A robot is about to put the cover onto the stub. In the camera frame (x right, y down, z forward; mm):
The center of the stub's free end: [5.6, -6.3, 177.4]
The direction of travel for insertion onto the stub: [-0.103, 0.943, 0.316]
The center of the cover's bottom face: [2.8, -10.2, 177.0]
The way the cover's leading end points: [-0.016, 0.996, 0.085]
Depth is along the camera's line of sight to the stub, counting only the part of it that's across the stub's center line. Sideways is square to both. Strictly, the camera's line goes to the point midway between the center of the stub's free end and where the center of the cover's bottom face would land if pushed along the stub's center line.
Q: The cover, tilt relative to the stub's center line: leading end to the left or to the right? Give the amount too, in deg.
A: right, 6 deg

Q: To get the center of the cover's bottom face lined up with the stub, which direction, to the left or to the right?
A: right

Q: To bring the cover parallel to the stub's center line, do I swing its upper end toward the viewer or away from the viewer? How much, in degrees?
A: toward, 13 deg

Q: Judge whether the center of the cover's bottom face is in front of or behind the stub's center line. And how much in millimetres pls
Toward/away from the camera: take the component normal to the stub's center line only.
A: behind, 1 mm
